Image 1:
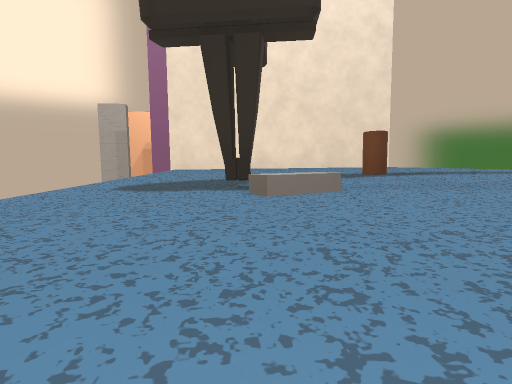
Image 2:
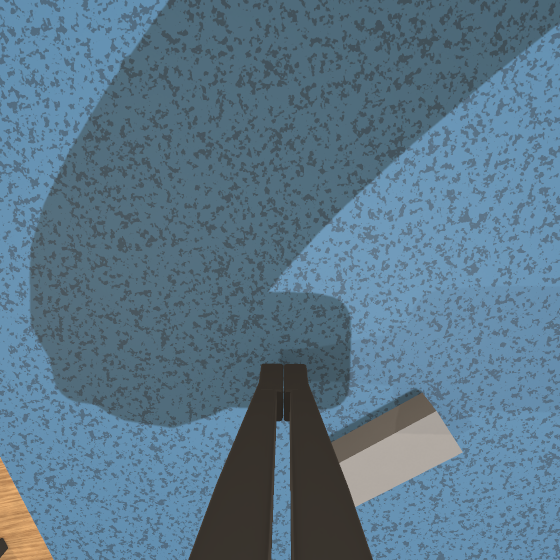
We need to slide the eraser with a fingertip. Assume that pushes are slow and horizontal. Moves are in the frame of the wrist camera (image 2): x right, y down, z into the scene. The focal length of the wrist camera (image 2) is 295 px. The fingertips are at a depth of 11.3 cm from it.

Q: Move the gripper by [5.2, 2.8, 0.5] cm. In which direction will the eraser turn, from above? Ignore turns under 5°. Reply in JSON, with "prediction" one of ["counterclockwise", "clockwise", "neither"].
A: {"prediction": "clockwise"}
